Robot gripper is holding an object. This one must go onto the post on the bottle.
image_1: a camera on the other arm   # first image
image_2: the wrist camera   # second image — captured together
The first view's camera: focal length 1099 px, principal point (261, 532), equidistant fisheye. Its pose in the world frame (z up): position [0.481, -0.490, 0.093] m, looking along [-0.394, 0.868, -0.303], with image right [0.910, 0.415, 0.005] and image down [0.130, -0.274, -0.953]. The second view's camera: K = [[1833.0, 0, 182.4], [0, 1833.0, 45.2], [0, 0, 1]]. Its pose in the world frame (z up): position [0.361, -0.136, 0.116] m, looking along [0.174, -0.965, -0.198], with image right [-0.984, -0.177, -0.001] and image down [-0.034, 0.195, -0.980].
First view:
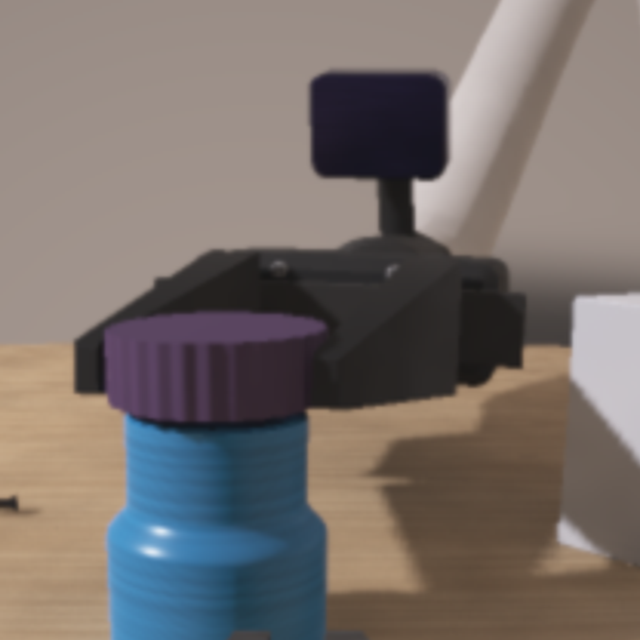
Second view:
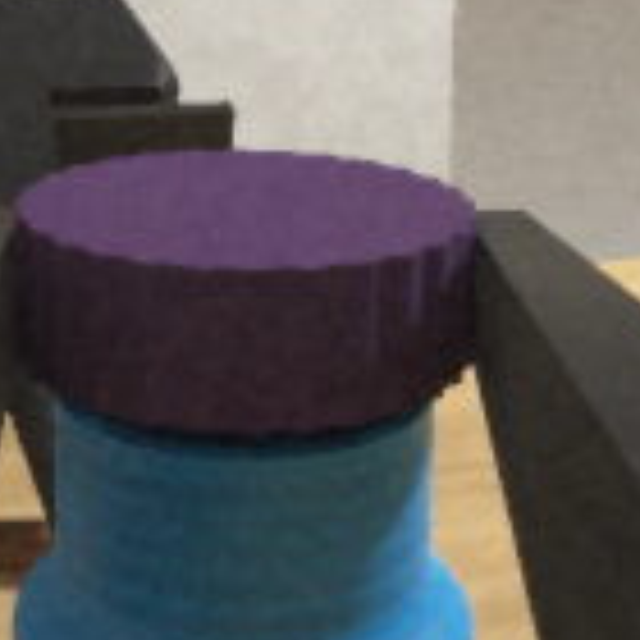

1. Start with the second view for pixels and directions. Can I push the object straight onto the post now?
Yes. It's lined up and straight, so push it straight on.
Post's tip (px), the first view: (216, 411)
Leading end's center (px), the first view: (217, 397)
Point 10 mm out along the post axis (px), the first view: (216, 361)
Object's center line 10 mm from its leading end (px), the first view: (216, 347)
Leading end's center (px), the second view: (243, 346)
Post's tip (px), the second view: (243, 372)
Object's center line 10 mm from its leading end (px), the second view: (244, 244)
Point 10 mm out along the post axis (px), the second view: (244, 272)
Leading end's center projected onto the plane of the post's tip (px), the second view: (243, 373)
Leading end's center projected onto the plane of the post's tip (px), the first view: (217, 411)
